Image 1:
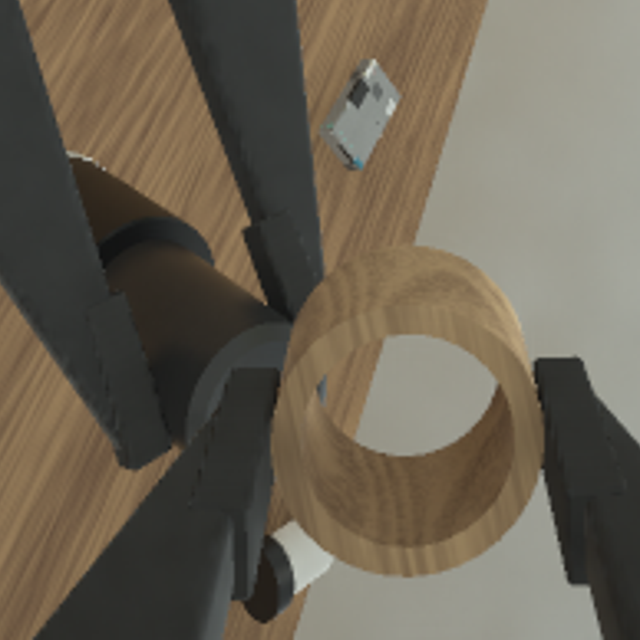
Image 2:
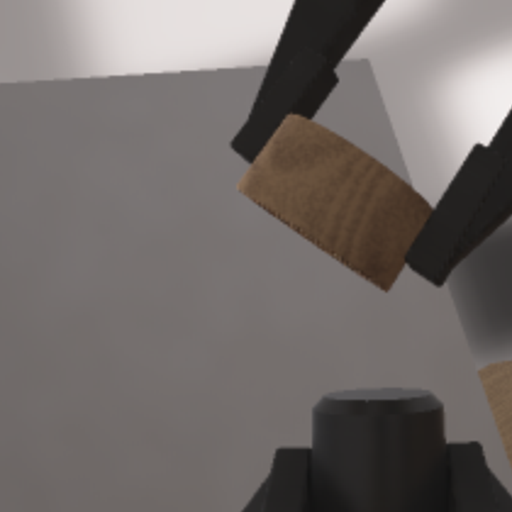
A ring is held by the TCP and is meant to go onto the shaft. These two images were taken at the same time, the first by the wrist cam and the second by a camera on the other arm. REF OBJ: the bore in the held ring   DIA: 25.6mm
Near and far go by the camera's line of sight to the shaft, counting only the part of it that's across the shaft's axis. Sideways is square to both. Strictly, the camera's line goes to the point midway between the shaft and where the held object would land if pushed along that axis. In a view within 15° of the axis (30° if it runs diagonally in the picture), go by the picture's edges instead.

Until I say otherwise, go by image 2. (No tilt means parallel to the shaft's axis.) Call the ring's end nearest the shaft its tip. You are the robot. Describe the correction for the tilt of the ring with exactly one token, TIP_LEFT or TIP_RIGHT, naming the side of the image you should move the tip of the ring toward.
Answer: TIP_RIGHT
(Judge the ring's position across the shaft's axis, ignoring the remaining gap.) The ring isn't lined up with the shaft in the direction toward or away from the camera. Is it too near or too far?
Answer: Too near
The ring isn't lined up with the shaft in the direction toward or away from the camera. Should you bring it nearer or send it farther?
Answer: Farther
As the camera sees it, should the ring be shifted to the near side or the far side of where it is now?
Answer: the far side
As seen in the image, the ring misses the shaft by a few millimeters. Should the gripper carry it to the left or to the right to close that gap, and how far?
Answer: To the right, 12.0 mm
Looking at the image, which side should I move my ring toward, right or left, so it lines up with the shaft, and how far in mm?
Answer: Right, 12.0 mm
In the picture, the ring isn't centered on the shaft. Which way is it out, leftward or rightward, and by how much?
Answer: Leftward, 12.0 mm
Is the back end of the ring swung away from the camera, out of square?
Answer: No
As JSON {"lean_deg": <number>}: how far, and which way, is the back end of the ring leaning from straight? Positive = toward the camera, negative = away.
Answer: {"lean_deg": 3}
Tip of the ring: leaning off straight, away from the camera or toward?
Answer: Away
